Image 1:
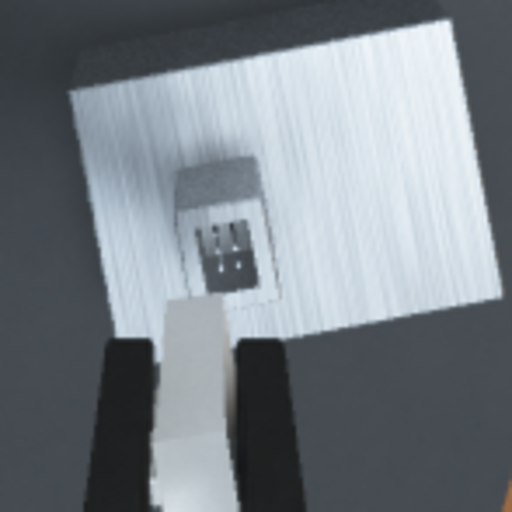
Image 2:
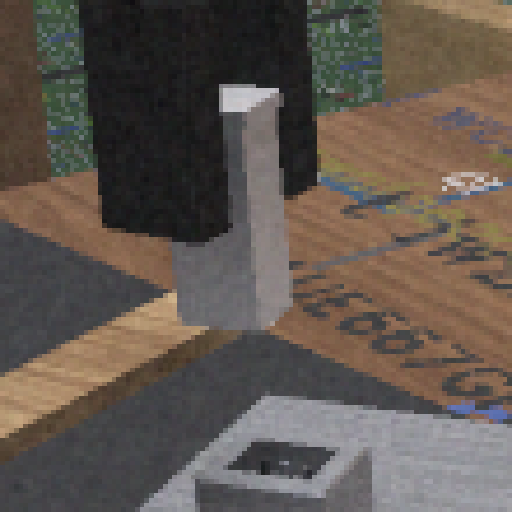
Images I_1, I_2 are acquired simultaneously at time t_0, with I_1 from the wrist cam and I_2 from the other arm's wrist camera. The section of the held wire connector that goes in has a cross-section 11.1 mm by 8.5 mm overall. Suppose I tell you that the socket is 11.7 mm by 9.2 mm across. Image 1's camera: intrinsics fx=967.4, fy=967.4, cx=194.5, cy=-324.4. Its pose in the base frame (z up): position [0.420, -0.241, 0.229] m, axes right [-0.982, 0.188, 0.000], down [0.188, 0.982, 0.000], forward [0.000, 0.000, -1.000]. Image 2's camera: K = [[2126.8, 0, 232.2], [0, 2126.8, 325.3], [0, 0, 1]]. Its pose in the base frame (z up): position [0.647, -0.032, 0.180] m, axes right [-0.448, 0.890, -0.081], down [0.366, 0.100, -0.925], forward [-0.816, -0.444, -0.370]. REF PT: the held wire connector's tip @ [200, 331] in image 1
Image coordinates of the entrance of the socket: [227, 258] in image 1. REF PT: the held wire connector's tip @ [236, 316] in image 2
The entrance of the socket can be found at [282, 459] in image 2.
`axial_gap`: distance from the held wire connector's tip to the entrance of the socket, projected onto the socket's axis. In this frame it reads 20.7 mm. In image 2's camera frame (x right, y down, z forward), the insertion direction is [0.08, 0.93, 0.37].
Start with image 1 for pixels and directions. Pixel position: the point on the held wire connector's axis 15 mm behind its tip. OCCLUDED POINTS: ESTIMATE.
[198, 408]
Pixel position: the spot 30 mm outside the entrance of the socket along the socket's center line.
[234, 388]
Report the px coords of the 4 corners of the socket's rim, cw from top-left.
[194, 229], [247, 218], [260, 287], [207, 297]
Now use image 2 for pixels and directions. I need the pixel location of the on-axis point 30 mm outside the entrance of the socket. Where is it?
[264, 233]
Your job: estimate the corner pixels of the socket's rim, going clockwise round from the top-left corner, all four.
[224, 468], [256, 438], [340, 450], [309, 481]
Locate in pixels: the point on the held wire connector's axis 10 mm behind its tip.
[228, 239]
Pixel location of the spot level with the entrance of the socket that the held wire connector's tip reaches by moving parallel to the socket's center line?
[249, 471]
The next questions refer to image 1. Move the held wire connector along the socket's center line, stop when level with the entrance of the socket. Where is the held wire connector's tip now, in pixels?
[199, 248]
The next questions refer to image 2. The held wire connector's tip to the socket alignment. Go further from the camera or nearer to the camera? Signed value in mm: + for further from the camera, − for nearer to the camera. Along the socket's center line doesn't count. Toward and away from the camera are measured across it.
3
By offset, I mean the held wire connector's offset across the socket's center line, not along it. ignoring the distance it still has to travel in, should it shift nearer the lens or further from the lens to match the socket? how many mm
further from the lens, 3 mm
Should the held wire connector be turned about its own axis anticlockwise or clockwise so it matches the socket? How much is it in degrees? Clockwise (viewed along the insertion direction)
1 degree anticlockwise
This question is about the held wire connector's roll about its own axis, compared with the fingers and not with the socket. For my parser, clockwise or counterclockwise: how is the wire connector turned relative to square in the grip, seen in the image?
counterclockwise
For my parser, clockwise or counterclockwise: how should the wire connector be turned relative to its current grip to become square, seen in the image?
clockwise
